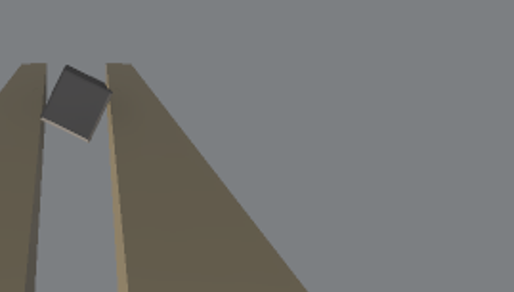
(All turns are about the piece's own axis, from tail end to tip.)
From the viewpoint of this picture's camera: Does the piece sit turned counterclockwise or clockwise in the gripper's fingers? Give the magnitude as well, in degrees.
25.8 degrees clockwise
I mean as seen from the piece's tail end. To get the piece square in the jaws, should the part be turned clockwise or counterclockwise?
Counterclockwise
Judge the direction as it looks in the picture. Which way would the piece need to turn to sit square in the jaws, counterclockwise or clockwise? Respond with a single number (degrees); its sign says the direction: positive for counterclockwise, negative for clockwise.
25.8
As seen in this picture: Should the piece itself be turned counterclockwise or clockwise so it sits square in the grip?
Counterclockwise
